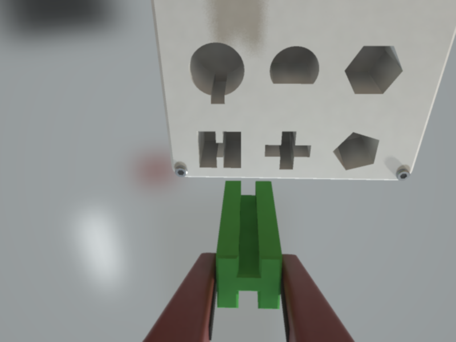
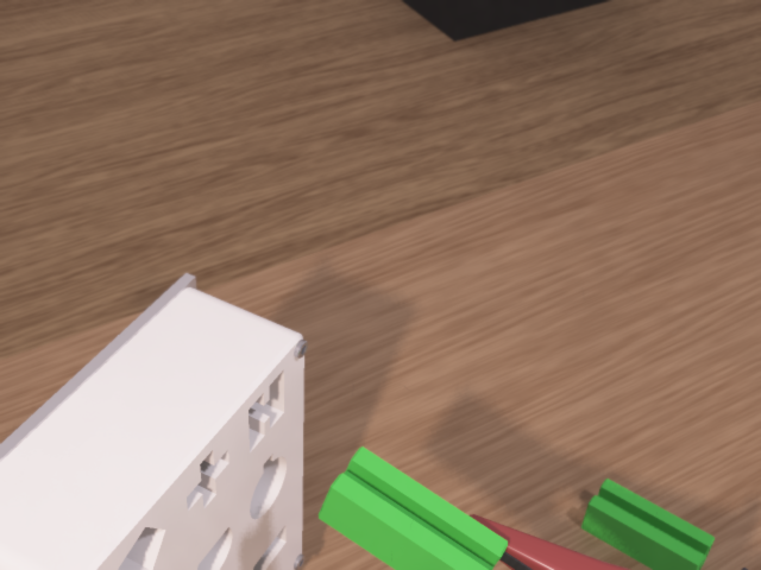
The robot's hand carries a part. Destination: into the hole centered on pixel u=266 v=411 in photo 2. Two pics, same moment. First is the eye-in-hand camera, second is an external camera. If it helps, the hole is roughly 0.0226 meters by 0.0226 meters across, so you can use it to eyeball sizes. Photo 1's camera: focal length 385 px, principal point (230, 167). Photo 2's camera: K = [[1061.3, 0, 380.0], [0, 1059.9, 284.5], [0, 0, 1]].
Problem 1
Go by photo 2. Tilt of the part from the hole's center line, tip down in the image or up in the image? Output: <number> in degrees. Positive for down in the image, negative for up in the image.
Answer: -8

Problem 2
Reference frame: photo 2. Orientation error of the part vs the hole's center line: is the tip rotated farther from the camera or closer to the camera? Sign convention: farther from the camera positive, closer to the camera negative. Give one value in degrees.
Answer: -11

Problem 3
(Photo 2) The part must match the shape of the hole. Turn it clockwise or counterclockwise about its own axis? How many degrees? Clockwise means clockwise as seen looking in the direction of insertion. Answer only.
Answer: 0°

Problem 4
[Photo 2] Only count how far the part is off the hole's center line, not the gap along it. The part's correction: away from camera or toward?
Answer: Away from the camera.

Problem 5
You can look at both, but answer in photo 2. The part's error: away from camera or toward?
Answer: Toward the camera.
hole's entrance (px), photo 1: (219, 150)
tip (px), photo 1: (248, 200)
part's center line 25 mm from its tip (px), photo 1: (248, 229)
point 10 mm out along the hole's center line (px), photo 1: (218, 160)
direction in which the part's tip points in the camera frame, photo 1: [0.04, -0.37, 0.93]
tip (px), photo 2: (338, 481)
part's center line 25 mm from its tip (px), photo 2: (402, 523)
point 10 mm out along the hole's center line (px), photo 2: (290, 422)
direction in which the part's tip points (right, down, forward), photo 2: [-0.84, -0.52, 0.17]
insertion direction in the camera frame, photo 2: [-0.88, -0.35, 0.32]
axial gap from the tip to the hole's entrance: 38 mm
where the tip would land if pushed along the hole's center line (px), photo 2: (242, 435)
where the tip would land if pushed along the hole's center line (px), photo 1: (248, 153)
